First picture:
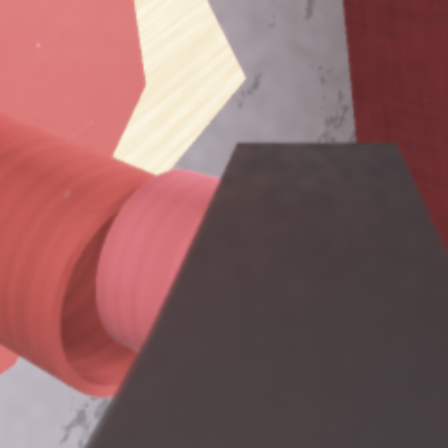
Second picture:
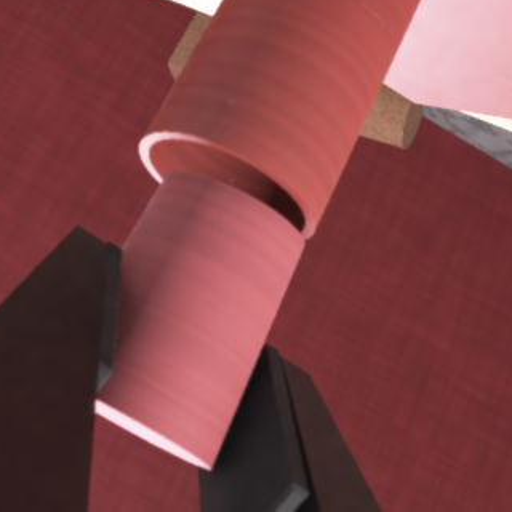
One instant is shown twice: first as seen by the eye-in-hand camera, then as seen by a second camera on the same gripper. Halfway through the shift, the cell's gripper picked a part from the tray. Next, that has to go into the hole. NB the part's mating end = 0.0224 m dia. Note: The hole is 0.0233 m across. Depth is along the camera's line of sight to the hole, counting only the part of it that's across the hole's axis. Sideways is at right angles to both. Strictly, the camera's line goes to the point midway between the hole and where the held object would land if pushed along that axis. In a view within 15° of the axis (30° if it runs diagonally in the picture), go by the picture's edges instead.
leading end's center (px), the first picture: (161, 257)
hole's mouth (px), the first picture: (139, 289)
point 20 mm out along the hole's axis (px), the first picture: (269, 355)
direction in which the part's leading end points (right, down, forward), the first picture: [-0.83, -0.19, 0.53]
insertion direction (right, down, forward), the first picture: [-0.78, -0.23, 0.58]
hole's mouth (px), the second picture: (225, 189)
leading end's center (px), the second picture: (233, 212)
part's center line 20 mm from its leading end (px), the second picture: (166, 345)
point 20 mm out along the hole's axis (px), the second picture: (157, 321)
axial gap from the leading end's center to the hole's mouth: 1.0 mm
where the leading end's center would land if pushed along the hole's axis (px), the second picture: (236, 206)
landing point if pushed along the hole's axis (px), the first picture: (155, 254)

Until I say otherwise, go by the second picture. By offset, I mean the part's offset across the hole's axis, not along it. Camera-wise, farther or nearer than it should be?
Farther

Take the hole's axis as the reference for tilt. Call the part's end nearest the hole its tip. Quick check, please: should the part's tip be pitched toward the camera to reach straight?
No

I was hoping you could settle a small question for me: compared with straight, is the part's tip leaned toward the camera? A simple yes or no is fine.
Yes

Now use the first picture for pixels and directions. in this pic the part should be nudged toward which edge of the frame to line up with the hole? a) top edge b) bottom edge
b

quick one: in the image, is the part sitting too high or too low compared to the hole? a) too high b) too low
a
